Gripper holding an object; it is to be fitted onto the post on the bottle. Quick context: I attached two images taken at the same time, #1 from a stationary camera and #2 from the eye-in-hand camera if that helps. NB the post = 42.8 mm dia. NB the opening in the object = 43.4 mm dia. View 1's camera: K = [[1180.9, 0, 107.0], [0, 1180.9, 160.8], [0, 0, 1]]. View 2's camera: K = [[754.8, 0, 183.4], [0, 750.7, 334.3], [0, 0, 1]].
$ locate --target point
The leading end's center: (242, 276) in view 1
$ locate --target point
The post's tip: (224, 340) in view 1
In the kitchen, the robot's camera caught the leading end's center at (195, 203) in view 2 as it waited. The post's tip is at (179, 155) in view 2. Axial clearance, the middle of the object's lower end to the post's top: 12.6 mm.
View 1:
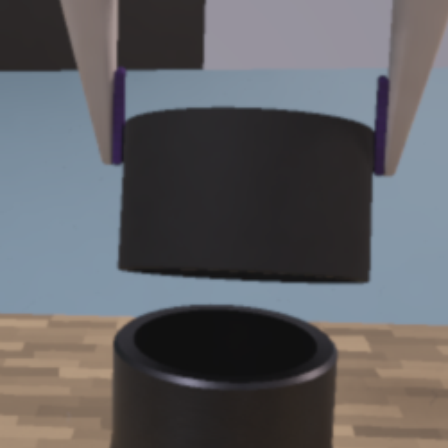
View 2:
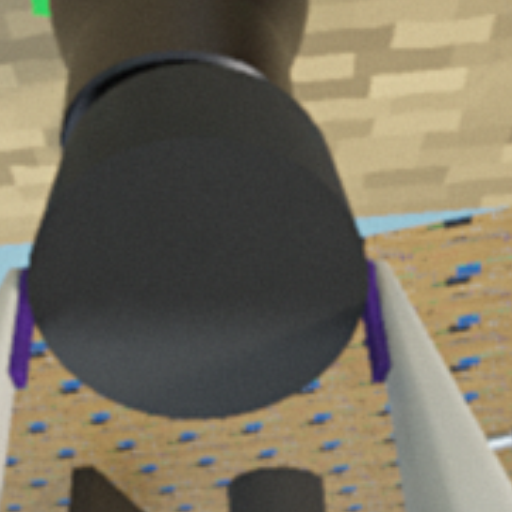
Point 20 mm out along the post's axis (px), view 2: (179, 241)
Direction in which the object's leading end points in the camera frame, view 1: [-0.06, 0.99, -0.13]
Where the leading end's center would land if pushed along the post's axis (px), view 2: (195, 151)
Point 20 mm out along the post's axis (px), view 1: (228, 239)
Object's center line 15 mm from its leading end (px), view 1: (245, 197)
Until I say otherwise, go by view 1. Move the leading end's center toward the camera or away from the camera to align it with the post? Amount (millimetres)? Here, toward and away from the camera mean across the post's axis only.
Toward, 0.8 mm
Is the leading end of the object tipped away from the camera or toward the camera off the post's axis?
Toward
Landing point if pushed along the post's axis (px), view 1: (239, 339)
